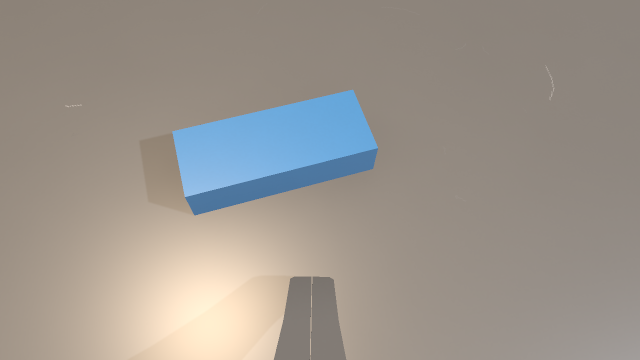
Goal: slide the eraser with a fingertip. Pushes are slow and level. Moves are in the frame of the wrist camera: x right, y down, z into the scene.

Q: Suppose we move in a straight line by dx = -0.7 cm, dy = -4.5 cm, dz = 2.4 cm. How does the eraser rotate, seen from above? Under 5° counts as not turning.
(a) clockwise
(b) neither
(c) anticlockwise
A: c
